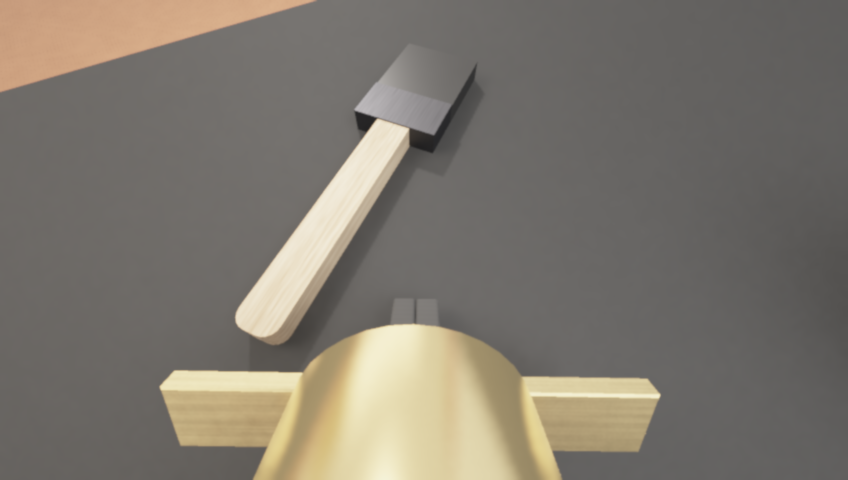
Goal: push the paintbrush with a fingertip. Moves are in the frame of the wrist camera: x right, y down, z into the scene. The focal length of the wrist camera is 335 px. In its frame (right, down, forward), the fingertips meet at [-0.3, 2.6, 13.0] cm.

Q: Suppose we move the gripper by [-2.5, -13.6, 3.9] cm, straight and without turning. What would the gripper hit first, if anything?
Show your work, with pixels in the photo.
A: Path of the gripper's tip: [415, 308] to [367, 21]
Height above the table: 0.7 cm to 4.2 cm
Nothing is in the way.
Answer: Nothing
